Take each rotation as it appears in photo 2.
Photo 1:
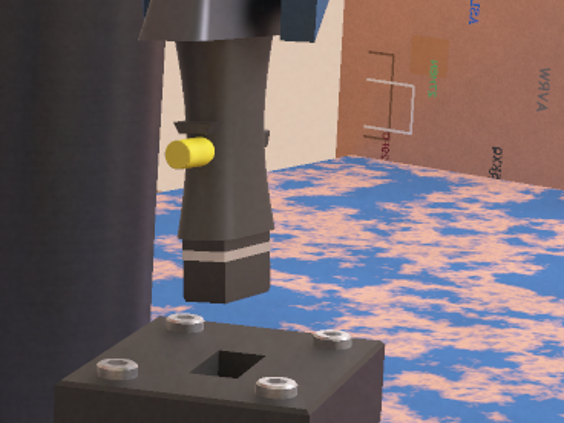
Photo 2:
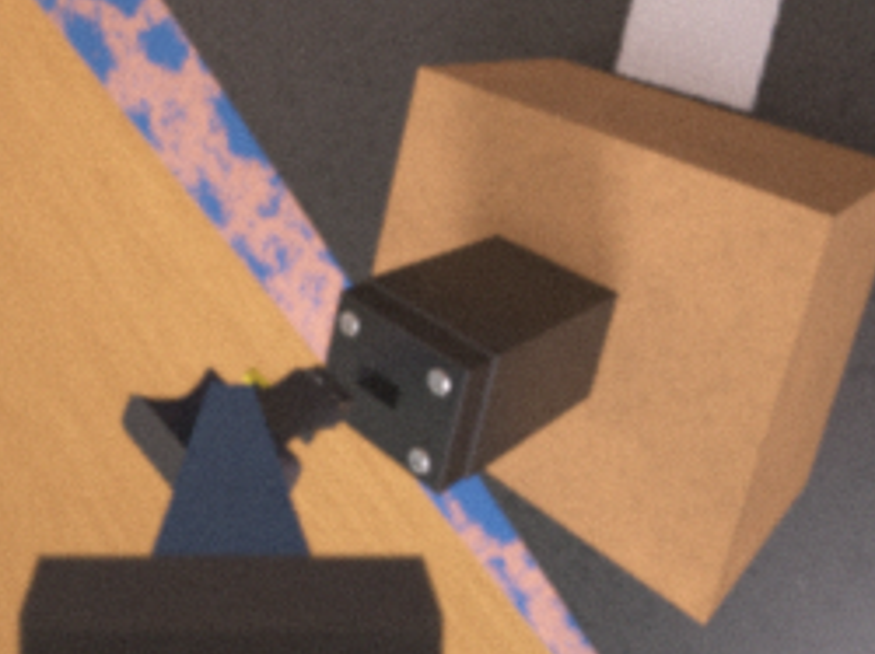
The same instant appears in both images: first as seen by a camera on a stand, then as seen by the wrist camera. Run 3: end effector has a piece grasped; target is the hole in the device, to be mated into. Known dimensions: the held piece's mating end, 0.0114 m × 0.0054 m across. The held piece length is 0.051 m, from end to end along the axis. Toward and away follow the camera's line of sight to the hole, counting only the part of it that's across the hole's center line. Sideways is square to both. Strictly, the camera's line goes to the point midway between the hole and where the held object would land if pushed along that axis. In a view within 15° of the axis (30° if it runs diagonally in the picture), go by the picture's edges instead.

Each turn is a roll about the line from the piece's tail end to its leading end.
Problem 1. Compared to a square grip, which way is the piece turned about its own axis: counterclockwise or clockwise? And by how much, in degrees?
clockwise, 25 deg
